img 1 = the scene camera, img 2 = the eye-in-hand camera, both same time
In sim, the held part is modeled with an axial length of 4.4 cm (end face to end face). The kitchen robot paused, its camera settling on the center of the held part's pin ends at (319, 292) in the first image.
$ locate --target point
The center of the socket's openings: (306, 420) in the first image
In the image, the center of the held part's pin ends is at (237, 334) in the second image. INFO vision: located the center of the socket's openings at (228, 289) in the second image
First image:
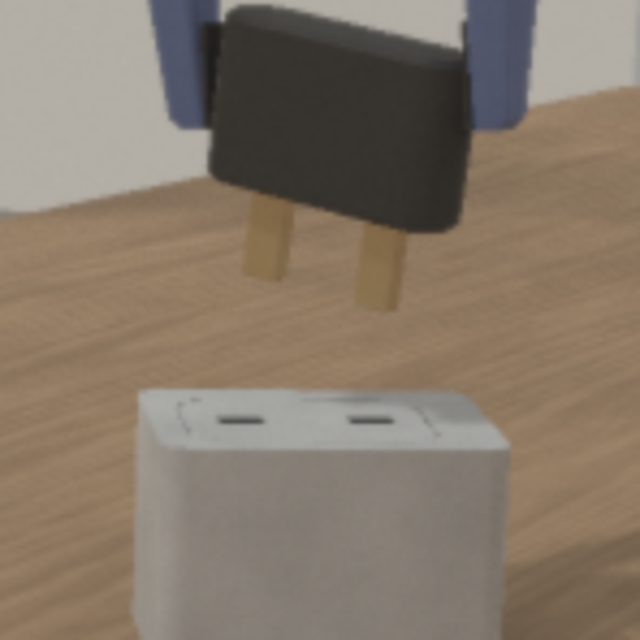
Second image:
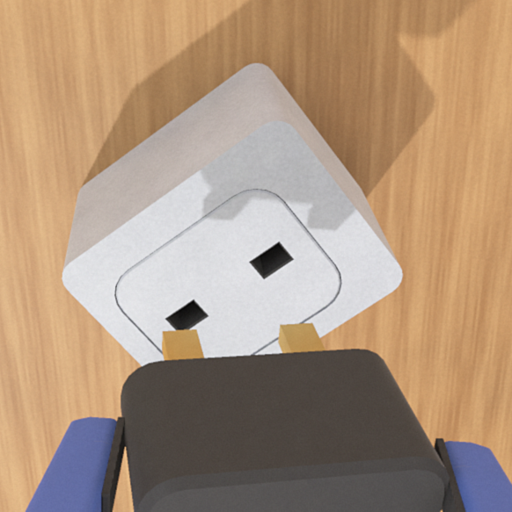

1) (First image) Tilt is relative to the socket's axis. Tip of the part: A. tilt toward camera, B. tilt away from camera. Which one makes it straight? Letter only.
A
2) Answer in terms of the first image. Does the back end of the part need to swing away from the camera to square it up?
Yes
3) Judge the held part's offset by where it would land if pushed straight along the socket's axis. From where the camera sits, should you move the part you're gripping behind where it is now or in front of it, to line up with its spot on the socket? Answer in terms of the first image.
In front
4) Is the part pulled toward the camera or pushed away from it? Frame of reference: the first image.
pushed
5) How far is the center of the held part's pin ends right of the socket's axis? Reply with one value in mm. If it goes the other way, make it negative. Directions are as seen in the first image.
1.5
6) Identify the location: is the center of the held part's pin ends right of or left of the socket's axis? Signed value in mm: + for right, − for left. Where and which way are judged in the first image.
1.5
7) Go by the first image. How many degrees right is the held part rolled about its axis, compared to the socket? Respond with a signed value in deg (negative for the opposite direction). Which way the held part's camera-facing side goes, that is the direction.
-40
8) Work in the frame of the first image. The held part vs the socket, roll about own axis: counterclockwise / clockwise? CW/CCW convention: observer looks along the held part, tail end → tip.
Clockwise
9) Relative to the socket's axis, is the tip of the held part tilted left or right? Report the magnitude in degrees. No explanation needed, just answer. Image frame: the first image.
Left, 5 degrees
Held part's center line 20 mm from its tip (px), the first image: (334, 176)
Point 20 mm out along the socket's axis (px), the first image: (310, 302)
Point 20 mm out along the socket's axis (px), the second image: (236, 343)
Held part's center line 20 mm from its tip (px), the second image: (261, 403)
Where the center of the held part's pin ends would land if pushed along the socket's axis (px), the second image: (229, 276)
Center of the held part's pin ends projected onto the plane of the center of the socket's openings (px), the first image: (314, 417)
